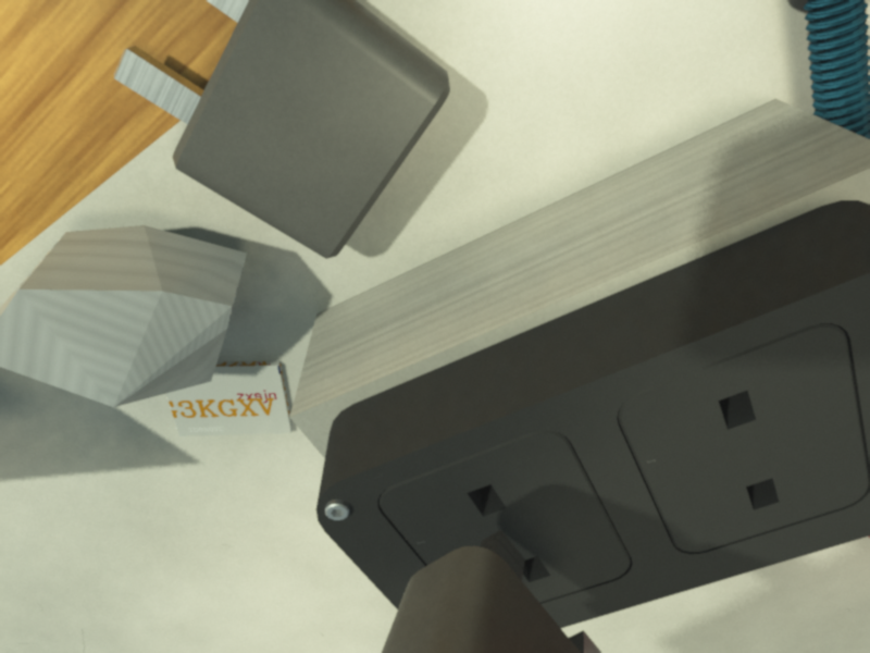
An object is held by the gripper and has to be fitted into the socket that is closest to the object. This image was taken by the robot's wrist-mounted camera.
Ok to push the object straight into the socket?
No. Tilt the object's back end 11° right and 19° away from the camera, pivoting on its tip. Twist it 15° clockwise, as seen from its back end. Move the object 3.9 mm left and 0.8 mm away from the camera. Then slide it straight in.
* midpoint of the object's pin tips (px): (544, 597)
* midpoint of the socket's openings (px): (511, 536)
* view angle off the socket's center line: 52°
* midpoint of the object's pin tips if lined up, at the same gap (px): (521, 603)
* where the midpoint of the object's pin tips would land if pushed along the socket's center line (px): (531, 531)
